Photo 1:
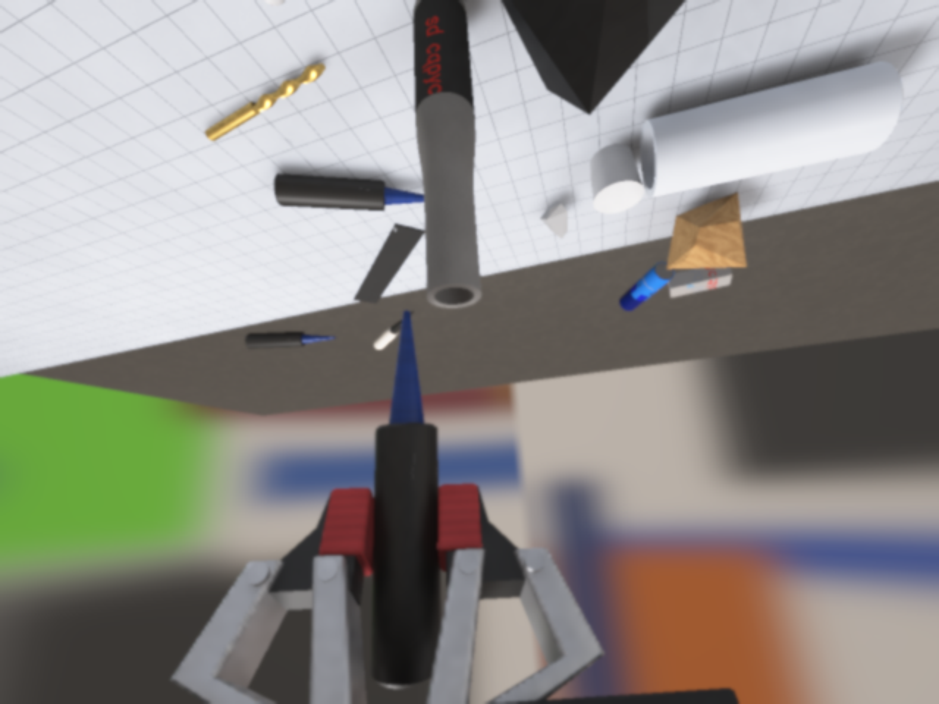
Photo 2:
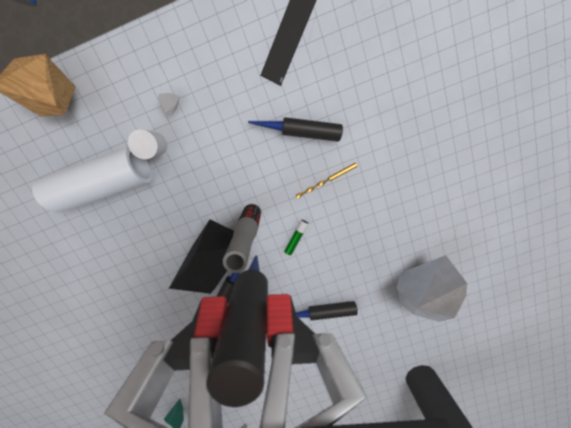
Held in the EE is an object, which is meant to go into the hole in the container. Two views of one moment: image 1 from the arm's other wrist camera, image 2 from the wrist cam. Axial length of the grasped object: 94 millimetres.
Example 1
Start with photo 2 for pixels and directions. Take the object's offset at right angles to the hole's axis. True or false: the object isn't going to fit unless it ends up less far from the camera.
False
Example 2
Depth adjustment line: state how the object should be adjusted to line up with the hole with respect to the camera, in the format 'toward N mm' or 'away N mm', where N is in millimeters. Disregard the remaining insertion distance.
away 8.7 mm
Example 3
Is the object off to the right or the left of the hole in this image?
The right
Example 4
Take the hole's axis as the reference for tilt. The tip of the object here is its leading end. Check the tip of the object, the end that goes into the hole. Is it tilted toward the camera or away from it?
Away from it
